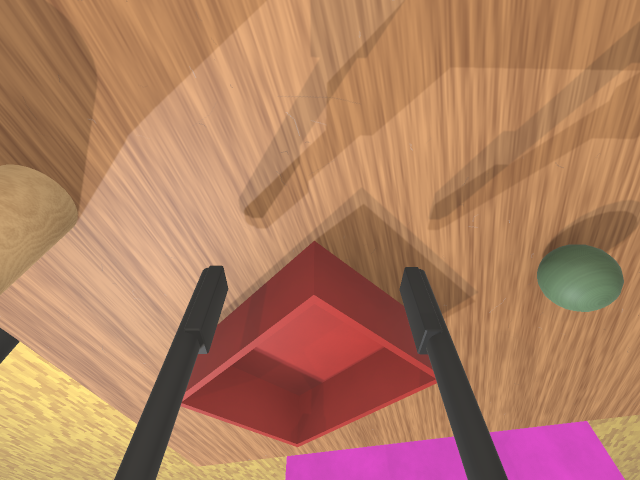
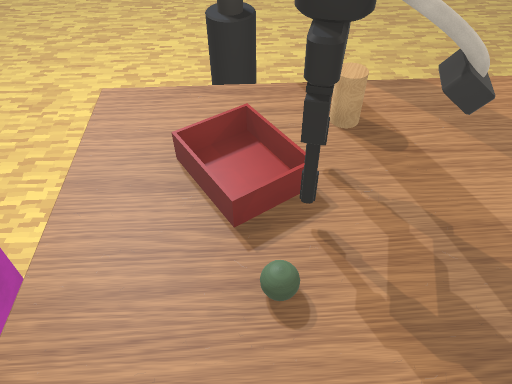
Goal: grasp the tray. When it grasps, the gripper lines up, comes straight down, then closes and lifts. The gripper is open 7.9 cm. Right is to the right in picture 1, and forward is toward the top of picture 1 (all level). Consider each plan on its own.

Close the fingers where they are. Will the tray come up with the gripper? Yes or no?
No

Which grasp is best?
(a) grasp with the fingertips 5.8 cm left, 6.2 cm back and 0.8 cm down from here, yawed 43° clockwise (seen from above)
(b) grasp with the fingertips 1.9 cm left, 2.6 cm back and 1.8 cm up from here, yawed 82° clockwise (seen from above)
(a)

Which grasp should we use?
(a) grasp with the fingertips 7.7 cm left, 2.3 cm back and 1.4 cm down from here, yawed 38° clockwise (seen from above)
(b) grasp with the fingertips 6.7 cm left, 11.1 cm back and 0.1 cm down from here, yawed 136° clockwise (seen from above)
(b)

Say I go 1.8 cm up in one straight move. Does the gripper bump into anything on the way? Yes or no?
No

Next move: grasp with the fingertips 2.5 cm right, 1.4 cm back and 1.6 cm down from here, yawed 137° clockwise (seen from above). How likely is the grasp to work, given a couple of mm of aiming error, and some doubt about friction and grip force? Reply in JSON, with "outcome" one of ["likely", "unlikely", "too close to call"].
{"outcome": "likely"}

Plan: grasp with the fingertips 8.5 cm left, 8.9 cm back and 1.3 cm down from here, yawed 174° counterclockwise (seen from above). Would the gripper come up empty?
No.

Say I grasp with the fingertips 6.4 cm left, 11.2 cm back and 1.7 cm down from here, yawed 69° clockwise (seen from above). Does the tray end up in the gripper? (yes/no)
no

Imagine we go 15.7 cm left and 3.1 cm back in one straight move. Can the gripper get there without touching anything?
No

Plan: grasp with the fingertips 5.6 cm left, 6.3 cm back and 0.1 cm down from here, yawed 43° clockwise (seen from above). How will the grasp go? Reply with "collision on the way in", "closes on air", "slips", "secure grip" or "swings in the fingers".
secure grip

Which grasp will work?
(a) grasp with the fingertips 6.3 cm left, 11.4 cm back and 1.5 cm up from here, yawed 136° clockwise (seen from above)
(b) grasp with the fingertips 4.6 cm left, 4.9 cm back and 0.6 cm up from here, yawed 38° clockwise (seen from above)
(b)

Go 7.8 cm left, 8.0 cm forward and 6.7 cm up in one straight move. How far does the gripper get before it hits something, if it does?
All the way
